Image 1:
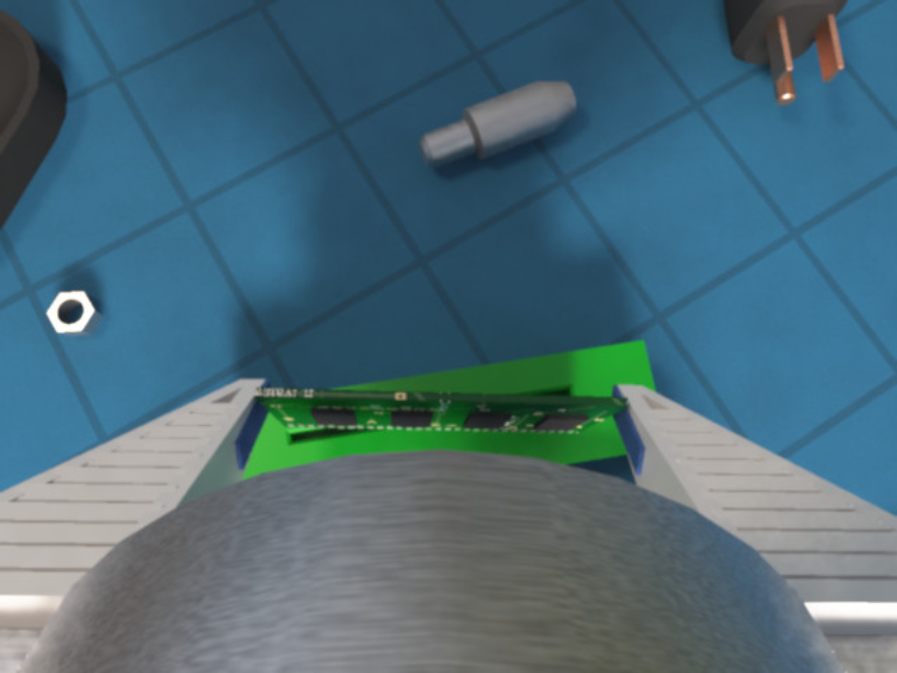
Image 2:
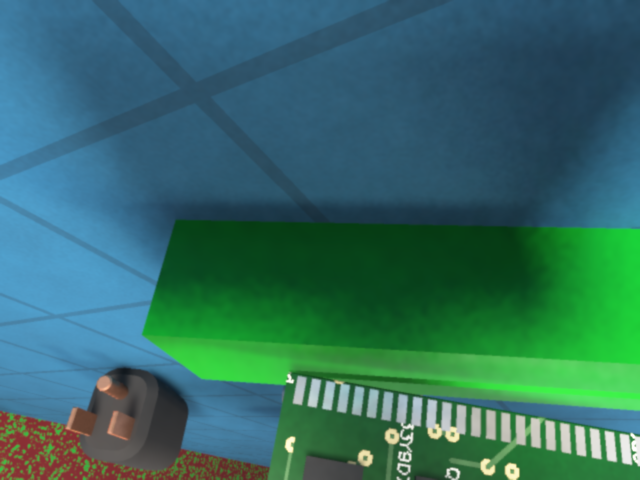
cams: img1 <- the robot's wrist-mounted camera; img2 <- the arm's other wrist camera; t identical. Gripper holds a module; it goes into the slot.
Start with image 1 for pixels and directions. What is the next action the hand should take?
Tilt the module's back end 4 degrees to the left and 3 degrees toward the bottom of the picture, pivoting on its leading end. Roll it 10 degrees anticlockwise, as seen from its back end. Shift the module 2.9 mm toward the top of the picture. Then slide it straight in.
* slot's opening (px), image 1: (432, 414)
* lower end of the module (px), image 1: (433, 426)
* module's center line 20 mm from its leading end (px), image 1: (440, 410)
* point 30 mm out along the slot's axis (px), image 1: (430, 396)
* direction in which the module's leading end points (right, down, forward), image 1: [-0.09, 0.28, 0.95]
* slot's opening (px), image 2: (501, 387)
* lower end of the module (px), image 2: (509, 411)
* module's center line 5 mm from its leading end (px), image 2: (509, 451)
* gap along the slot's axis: 4.0 mm
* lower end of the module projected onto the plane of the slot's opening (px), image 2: (506, 382)
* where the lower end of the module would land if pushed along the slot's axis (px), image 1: (434, 428)
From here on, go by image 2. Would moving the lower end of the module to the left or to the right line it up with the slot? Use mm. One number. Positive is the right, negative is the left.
-0.7
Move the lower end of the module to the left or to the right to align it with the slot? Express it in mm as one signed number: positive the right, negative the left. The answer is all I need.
-0.7
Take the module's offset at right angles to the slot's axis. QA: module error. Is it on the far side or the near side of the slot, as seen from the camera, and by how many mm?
Near side, 2.9 mm
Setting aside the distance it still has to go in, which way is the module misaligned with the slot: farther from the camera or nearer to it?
Nearer
